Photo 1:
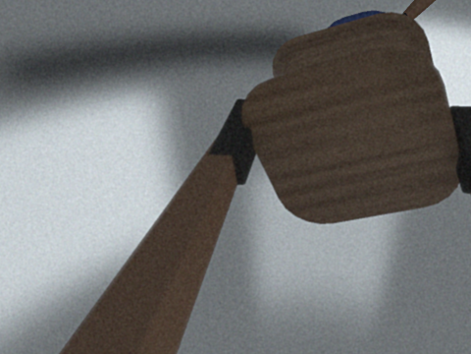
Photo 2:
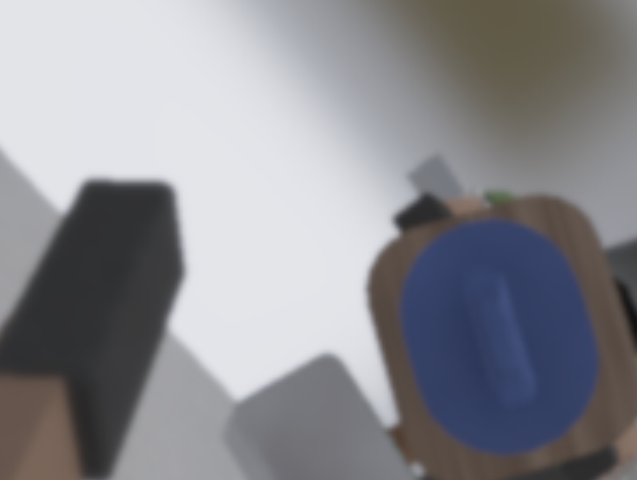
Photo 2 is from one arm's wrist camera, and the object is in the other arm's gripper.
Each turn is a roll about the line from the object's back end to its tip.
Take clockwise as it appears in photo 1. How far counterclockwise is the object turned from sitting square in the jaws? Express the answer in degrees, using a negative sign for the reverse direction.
18
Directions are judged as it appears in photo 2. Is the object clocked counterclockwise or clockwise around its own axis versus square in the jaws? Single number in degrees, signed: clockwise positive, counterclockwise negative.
18
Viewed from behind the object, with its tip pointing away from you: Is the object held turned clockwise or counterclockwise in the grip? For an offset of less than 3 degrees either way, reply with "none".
counterclockwise
